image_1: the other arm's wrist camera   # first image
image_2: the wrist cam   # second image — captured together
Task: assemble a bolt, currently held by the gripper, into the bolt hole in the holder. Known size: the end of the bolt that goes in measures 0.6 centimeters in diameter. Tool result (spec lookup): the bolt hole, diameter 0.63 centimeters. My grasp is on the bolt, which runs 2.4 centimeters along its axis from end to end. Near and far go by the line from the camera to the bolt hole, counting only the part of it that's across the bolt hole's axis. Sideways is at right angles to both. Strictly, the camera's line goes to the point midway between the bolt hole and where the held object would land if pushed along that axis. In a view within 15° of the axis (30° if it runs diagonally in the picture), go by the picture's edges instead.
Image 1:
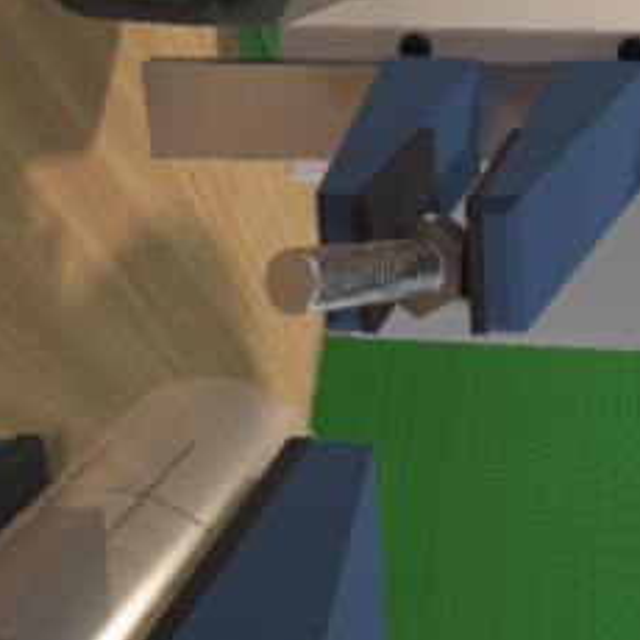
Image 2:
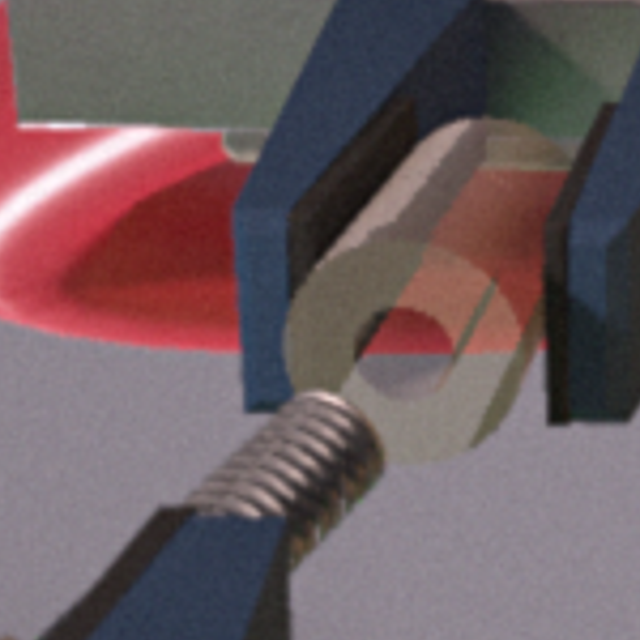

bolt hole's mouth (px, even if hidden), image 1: [220, 477]
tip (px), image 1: [290, 282]
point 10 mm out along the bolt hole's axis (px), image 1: [272, 412]
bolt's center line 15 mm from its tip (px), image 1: [394, 270]
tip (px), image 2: [338, 437]
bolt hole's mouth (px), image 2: [403, 354]
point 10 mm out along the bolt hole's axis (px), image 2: [360, 424]
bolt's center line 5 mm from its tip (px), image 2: [272, 503]
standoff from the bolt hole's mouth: 23.4 mm
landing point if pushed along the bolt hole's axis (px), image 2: [446, 267]
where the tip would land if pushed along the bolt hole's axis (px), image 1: [171, 399]
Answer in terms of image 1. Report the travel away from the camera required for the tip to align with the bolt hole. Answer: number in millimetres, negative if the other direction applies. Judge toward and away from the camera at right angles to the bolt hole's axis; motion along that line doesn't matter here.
2.4
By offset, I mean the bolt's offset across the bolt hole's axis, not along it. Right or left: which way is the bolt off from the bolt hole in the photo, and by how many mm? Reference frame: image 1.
Left, 5.9 mm
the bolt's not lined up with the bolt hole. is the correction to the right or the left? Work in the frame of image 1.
to the right
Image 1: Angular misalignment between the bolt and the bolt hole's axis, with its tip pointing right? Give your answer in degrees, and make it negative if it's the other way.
-25.2
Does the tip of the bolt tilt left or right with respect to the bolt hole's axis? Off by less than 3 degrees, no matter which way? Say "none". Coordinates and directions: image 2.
right
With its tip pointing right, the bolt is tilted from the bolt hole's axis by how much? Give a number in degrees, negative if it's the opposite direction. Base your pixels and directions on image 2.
21.6
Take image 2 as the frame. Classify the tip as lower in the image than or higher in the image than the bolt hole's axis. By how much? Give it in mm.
5.7 mm higher
